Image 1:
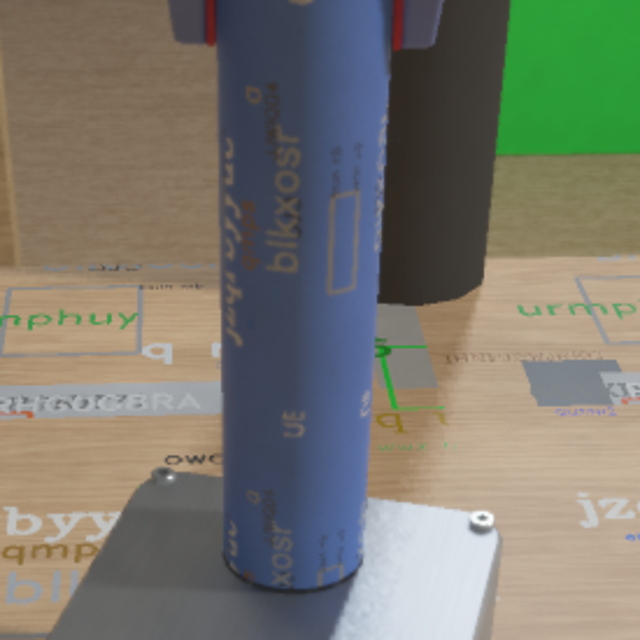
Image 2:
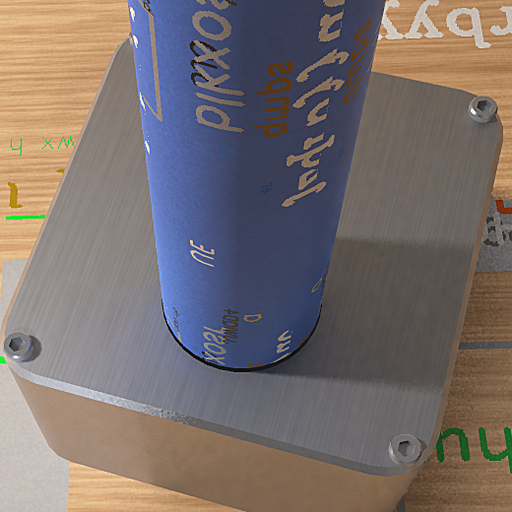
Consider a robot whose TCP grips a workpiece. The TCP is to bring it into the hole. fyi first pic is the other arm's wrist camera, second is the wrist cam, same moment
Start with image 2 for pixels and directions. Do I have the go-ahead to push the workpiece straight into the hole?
Yes. It's lined up and straight, so slide it straight in.
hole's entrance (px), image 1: (293, 552)
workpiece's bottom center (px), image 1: (293, 547)
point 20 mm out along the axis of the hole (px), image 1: (294, 472)
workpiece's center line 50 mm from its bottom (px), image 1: (297, 333)
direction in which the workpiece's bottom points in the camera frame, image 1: [-0.01, 0.76, 0.64]
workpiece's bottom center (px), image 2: (241, 295)
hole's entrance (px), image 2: (241, 298)
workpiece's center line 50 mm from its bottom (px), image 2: (249, 131)
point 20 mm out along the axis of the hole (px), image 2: (244, 245)
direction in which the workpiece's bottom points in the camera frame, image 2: [0.04, 0.38, 0.92]
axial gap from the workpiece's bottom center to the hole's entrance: 1.3 mm
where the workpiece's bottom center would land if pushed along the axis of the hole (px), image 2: (241, 298)
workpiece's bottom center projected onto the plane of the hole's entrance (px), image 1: (293, 552)
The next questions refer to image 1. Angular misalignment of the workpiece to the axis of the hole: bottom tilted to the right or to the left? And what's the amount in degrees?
0°
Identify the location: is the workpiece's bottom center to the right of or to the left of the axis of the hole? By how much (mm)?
0.0 mm
